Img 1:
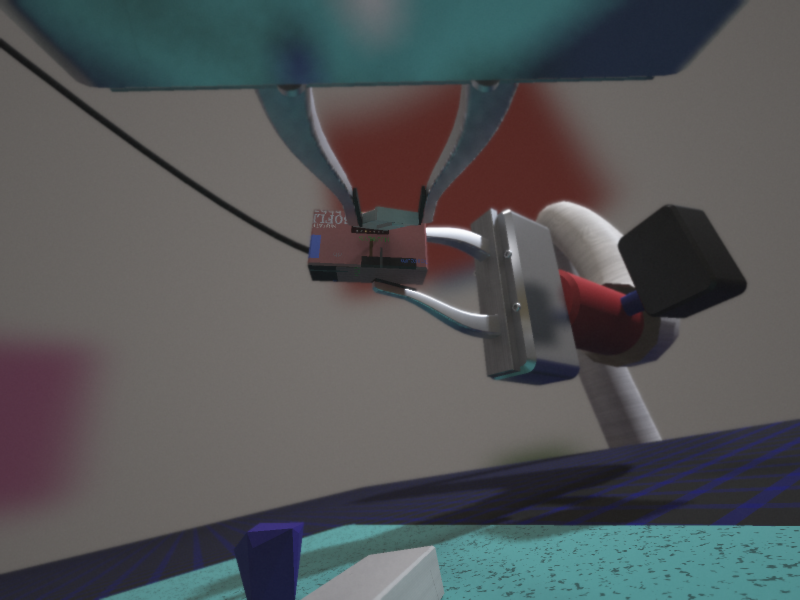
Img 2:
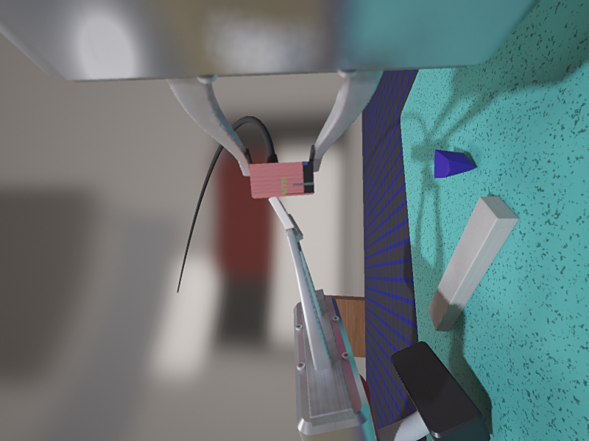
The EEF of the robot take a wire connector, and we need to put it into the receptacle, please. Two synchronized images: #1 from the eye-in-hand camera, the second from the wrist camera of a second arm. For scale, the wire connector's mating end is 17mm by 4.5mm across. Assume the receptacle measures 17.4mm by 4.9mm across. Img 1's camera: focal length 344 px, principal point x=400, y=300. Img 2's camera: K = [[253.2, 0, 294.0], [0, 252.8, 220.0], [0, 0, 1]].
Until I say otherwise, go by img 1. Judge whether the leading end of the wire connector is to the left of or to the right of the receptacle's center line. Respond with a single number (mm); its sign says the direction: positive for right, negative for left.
0.0
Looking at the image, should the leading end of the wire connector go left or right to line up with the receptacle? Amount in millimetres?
0.0 mm
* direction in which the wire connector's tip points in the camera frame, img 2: [-0.50, -0.83, 0.25]
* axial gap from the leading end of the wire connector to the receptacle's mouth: 4.4 mm
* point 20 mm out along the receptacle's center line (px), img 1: x=370, y=200
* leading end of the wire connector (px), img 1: x=370, y=223
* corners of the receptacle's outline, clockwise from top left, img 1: x=351, y=224, x=388, y=226, x=388, y=234, x=350, y=232
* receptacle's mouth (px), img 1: x=370, y=229
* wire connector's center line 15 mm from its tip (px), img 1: x=385, y=219
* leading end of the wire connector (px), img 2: x=275, y=200
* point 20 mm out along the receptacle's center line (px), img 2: x=277, y=226
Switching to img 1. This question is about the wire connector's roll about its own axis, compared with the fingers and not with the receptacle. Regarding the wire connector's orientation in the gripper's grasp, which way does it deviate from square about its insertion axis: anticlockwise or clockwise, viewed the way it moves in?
Clockwise
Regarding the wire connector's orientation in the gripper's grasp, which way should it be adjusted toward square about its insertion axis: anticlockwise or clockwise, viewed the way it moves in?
Anticlockwise
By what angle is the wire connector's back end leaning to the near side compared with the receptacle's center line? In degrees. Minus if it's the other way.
28
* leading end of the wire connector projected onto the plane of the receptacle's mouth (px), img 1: x=370, y=229
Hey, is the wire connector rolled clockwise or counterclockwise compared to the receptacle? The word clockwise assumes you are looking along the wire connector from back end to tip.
counterclockwise
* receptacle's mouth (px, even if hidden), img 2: x=274, y=193
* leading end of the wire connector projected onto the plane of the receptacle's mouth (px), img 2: x=274, y=193
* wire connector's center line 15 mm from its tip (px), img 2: x=288, y=222
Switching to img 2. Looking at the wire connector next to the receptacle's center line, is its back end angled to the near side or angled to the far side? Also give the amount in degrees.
28 degrees to the near side
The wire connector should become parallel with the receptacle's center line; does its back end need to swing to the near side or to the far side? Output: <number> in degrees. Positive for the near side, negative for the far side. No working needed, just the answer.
-28
